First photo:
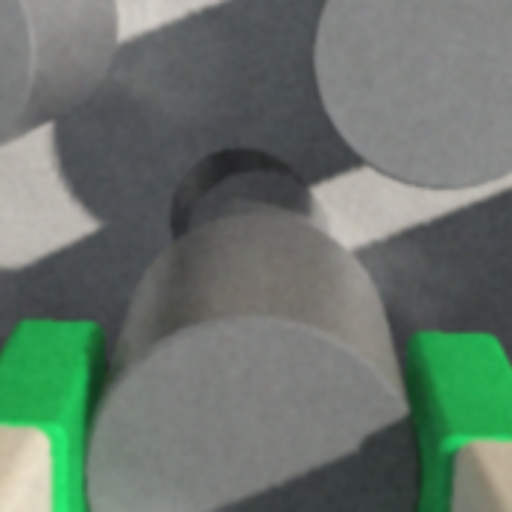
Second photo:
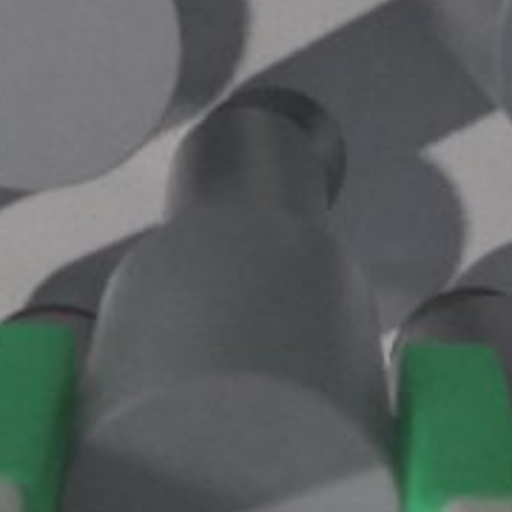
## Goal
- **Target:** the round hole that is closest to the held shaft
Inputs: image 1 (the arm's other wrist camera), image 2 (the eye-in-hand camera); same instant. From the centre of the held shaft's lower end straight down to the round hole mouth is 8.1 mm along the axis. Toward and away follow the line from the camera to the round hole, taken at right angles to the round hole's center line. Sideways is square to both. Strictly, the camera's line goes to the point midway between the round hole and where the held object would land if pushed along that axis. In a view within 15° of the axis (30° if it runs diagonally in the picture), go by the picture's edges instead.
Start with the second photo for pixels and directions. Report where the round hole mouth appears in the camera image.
(266, 166)
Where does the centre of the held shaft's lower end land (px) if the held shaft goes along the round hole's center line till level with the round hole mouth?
(237, 162)
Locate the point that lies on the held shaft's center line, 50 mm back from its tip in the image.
(237, 366)
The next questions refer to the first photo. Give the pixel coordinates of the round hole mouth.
(242, 221)
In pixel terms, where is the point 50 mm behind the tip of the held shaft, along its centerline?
(255, 362)
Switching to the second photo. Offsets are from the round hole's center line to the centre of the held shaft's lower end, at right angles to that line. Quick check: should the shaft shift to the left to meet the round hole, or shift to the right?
It should shift to the right.
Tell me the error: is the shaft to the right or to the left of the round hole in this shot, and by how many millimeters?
To the left, 3 millimeters
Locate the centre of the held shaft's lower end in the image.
(246, 184)
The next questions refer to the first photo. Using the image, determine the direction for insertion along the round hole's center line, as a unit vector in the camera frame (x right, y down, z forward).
[0.16, -0.25, 0.96]
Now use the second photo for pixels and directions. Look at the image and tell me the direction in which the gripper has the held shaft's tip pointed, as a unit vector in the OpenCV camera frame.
[0.01, -0.49, 0.87]
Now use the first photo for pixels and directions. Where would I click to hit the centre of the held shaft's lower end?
(259, 240)
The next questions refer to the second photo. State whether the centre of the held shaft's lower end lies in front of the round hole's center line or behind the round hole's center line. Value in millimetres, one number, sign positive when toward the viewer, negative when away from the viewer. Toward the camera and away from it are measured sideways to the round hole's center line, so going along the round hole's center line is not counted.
2
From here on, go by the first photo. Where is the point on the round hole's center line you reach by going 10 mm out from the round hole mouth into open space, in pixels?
(229, 237)
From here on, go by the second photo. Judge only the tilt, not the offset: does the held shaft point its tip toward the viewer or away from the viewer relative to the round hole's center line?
Away
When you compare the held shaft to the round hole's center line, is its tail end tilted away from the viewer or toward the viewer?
Toward
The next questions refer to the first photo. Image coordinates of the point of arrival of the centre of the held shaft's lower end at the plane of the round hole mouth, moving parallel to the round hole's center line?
(267, 227)
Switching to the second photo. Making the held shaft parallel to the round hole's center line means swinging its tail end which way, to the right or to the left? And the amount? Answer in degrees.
Right, 8 degrees
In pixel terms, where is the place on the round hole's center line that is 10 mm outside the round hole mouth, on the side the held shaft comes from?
(277, 194)
